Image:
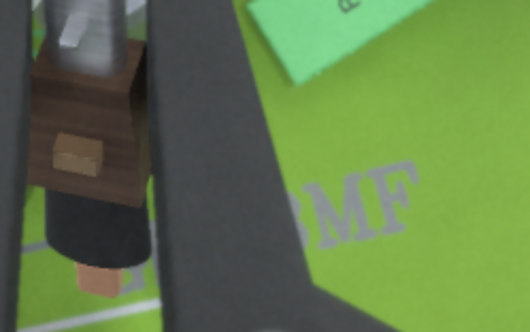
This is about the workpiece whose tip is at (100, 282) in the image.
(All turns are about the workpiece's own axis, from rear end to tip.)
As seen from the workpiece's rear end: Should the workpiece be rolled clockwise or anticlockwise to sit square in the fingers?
Anticlockwise
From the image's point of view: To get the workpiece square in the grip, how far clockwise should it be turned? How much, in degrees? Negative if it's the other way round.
-15
